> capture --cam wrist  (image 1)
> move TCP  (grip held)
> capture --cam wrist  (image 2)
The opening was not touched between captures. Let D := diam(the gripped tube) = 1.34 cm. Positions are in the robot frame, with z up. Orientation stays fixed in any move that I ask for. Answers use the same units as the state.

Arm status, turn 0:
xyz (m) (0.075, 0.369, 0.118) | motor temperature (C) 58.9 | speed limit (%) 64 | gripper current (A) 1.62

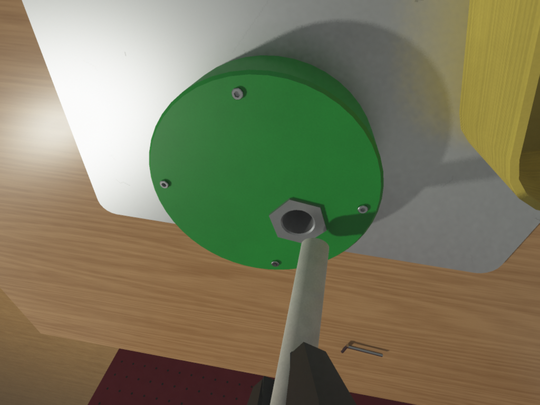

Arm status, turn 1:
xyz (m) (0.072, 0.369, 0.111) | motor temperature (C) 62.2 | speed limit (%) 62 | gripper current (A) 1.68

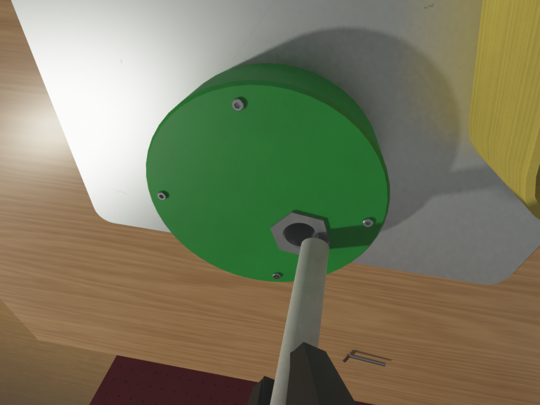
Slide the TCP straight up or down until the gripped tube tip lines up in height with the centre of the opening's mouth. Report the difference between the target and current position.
(0.000, 0.000, -0.002)
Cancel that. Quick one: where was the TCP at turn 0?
(0.075, 0.369, 0.118)
